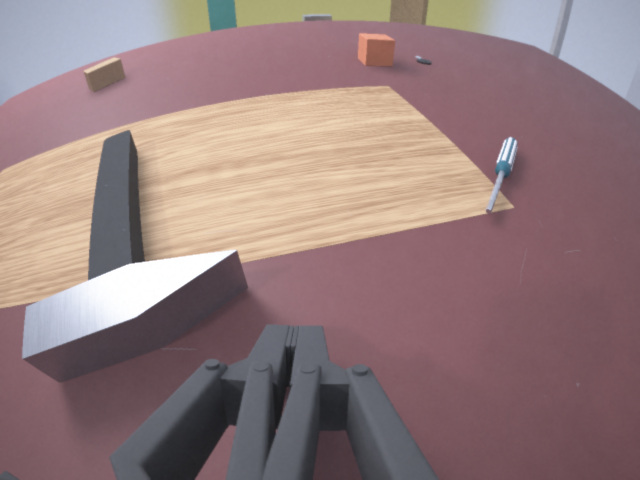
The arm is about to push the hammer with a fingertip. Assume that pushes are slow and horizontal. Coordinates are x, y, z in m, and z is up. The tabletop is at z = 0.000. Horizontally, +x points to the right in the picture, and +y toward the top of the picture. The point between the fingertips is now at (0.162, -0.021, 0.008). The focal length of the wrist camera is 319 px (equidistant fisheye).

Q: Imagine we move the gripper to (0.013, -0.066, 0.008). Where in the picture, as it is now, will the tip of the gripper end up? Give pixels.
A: (10, 388)

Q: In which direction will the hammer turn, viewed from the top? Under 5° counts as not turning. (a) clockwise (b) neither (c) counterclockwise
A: b
